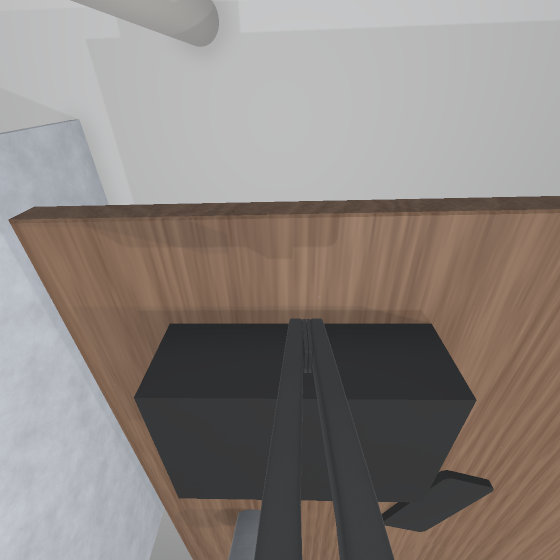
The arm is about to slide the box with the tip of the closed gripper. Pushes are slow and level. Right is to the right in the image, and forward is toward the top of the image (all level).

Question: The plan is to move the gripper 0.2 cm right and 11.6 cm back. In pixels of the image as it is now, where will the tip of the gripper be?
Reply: (301, 443)

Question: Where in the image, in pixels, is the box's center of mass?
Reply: (299, 415)

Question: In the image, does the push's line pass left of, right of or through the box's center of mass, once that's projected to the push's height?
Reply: Through it

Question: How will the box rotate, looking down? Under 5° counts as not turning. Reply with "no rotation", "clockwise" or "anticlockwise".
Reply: no rotation

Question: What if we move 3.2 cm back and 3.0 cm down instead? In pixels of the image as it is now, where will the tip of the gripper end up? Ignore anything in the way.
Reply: (301, 334)

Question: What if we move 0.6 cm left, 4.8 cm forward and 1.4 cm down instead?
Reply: (297, 240)

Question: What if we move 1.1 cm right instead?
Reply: (326, 329)

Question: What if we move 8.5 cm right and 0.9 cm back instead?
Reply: (454, 342)

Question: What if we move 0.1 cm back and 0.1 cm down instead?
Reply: (305, 328)

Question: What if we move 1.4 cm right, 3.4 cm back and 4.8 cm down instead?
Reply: (319, 319)

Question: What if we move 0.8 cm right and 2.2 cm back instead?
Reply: (317, 356)
